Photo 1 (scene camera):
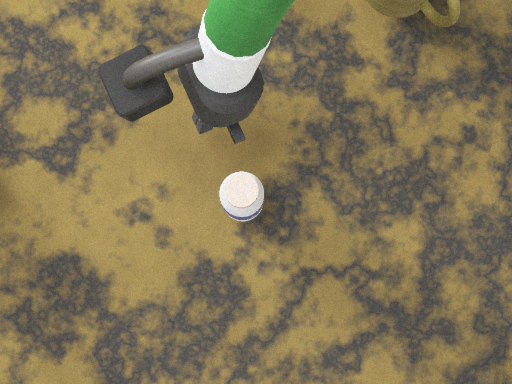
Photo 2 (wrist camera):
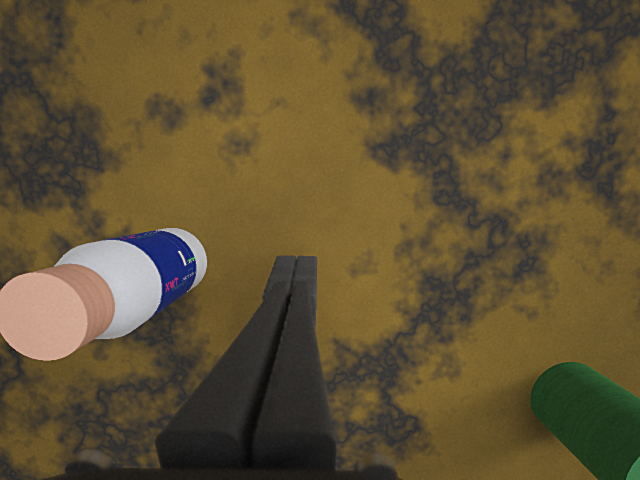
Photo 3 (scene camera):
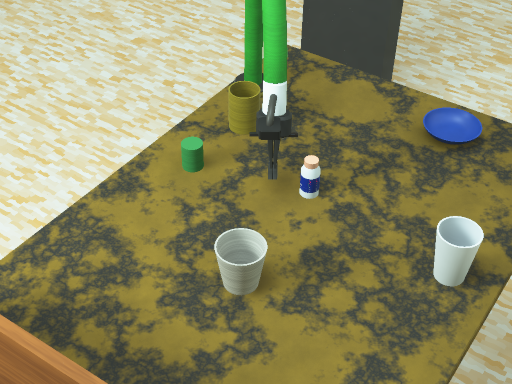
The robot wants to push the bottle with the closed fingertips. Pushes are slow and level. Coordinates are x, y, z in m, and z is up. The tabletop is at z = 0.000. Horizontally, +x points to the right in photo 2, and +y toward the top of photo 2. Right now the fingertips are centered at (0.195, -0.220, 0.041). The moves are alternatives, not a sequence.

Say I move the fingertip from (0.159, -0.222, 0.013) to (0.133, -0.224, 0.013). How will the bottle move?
It slides along, and stays upright.

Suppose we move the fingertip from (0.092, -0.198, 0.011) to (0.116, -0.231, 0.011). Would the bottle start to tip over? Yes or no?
No

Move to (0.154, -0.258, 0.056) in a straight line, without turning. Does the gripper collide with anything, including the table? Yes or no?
No

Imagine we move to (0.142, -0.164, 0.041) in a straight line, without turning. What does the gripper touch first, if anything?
Nothing

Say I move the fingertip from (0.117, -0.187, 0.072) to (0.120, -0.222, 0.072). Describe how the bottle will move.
It starts to tip over.

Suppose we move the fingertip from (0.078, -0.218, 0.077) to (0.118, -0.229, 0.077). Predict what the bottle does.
It starts to tip over.
